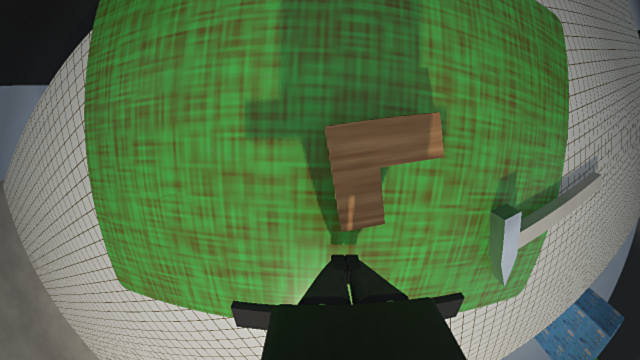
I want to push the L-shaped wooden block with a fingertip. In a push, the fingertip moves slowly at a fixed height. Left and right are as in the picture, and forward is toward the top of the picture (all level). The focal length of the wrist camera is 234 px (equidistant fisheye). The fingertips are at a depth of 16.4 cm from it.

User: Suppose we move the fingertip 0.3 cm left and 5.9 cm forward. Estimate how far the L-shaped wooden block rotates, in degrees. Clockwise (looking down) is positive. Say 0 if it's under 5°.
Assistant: 17
